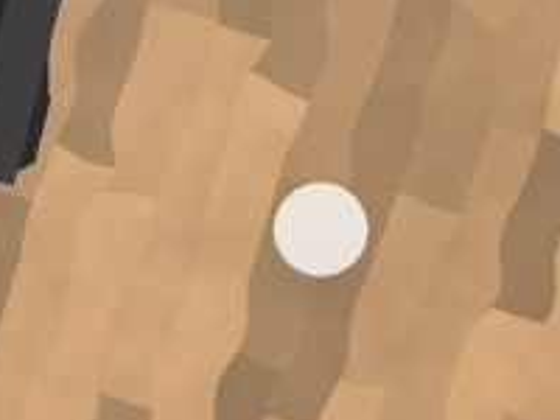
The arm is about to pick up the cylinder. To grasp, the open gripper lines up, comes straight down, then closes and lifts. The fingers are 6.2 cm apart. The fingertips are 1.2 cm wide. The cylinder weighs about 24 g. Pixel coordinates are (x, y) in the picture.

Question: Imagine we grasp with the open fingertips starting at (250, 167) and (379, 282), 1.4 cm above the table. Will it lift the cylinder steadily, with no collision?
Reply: Yes
